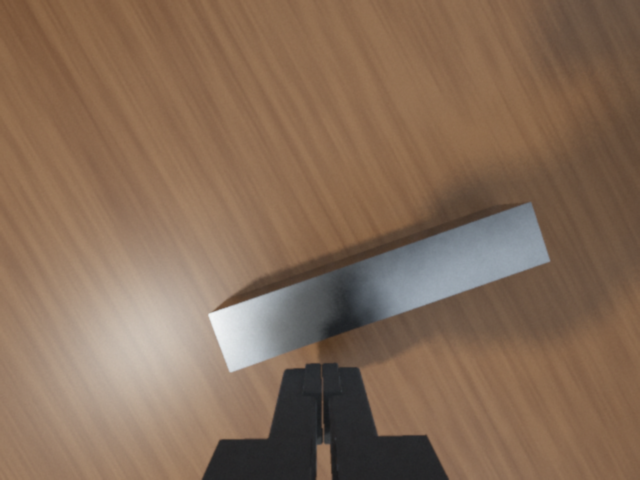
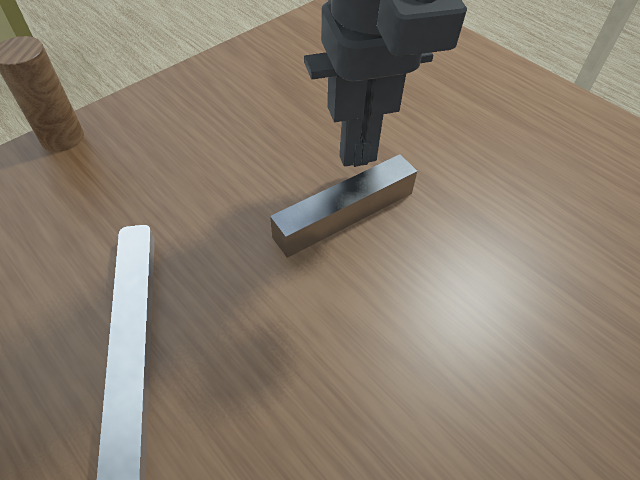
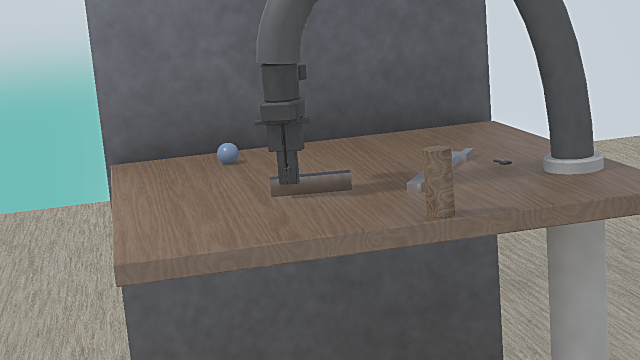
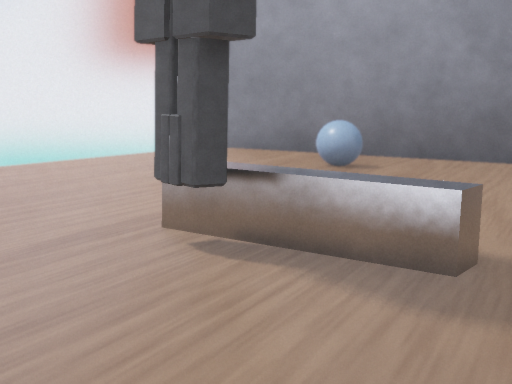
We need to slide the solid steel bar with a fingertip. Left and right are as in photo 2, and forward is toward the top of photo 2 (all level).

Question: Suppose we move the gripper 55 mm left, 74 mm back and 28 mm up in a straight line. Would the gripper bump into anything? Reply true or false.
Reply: false
